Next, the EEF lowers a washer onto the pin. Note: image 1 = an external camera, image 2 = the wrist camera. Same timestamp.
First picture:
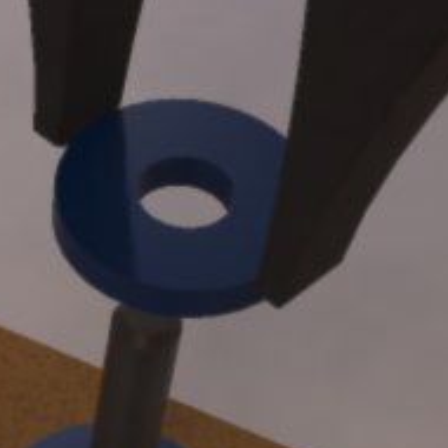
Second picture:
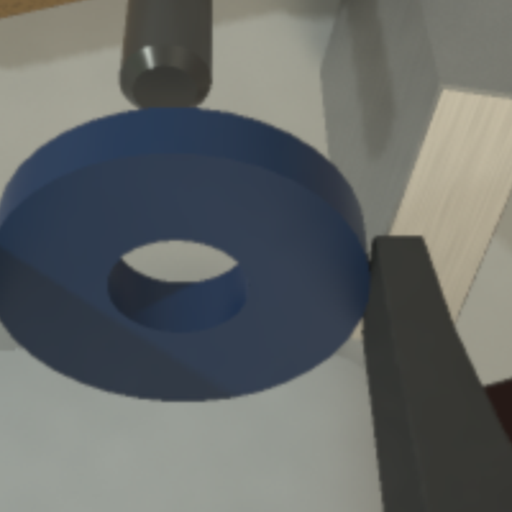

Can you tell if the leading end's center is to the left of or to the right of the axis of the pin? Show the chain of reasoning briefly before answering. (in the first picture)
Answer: Leading end at [181, 220], pin at [148, 315]
Gap along the axis ≈ 25.5 mm
Pushed straight on, it lands at [161, 324]
Its miss has a component of 14.3 px to the right
Scale that way ≈ 5.67 px/mm
Offset = 14.3 / 5.67 = 2.5 mm
Final answer: Right

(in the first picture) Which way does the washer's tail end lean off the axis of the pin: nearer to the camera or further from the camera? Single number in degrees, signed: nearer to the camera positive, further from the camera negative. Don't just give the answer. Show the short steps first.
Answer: If it were straight, the washer would be seen about 46° from end-on
It's seen about 44° from end-on
Its tail end leans 46 - 44 = 2° nearer to the camera, so its leading end points further from the camera
Final answer: 2

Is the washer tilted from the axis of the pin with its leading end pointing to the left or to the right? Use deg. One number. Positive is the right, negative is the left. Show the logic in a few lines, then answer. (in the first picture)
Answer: Leading end at [181, 220]
10 mm back along its center line: [187, 178]
If it were straight, that would be at [190, 177]
The difference has a component of 2.1 px to the left
At about 6.11 px/mm, that's 2.1 / 6.11 = 0.3 mm
Its tail end leans asin(0.3 / 10) = 2° that way, so its leading end points to the right
Final answer: 2

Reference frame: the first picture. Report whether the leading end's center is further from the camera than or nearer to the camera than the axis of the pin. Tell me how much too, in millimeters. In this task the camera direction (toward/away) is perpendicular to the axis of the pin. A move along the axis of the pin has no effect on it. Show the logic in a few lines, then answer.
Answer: The first picture: leading end at [181, 220], pin at [148, 315]
The second picture: leading end at [180, 238], pin at [164, 90]
Let g be the gap along the axis, d the offset away from the first picture's camera, and s the offset to the right in the first picture
s ≈ 2.5 mm
In the first picture it looks 16.4 mm out along the axis: 0.69 g + 0.73 d = 16.4
In the second picture it looks 16.9 mm out along the axis: 0.67 g - 0.6 d - 0.44 s = 16.9
Solving: g = 25.4 mm, d = -1.6 mm
Final answer: Nearer, 1.6 mm

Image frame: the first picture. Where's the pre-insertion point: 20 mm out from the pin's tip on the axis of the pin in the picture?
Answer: [163, 234]

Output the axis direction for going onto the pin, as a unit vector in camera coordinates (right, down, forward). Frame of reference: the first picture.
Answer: [-0.06, 0.58, 0.81]

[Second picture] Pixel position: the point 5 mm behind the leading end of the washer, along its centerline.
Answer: [178, 273]

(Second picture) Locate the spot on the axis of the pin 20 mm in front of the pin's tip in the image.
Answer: [157, 202]

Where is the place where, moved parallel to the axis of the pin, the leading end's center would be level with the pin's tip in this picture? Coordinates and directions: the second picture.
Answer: [186, 91]

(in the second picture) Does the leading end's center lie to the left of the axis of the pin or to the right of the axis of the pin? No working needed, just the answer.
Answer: Right

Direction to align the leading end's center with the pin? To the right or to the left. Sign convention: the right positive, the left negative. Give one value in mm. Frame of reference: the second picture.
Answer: -3.0
